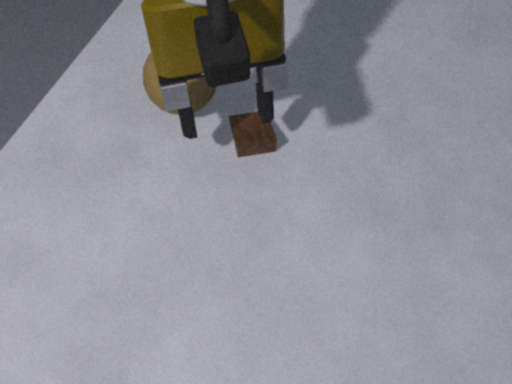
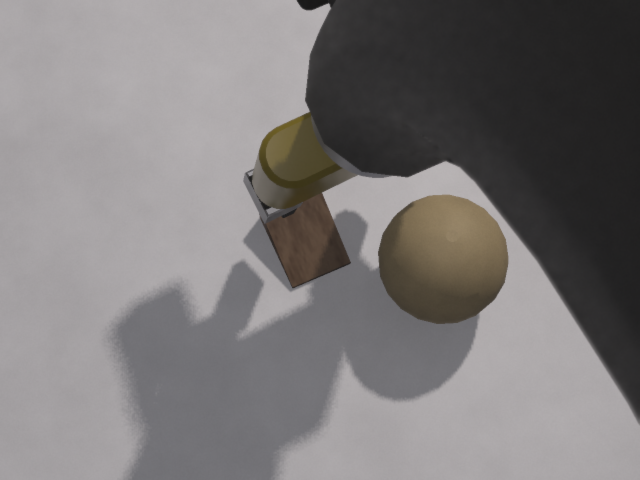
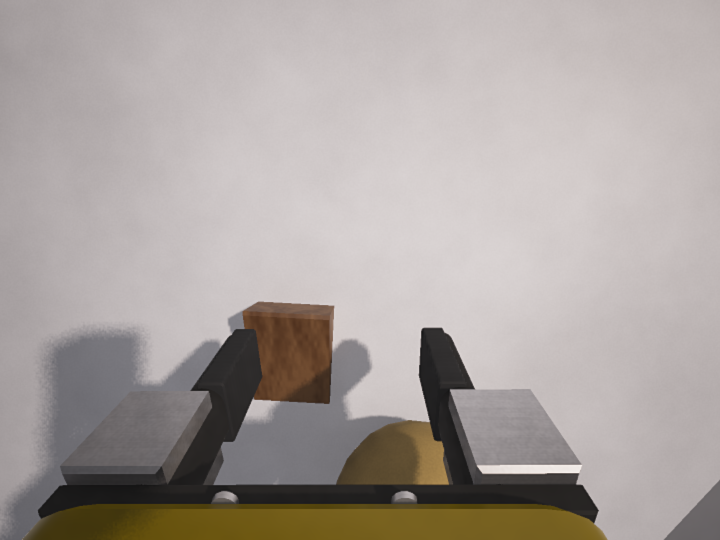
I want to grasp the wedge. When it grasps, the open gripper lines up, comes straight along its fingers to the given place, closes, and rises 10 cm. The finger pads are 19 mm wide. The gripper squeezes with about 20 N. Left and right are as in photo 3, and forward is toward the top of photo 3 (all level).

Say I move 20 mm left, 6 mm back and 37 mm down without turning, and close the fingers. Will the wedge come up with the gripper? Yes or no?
Yes

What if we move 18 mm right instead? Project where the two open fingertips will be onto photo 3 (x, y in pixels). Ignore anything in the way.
(306, 354) and (467, 353)

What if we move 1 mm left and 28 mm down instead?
(276, 333) and (407, 332)

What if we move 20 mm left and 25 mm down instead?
(233, 334) and (366, 333)

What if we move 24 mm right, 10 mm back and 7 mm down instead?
(325, 372) and (476, 371)

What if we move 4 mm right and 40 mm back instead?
(271, 452) and (427, 451)
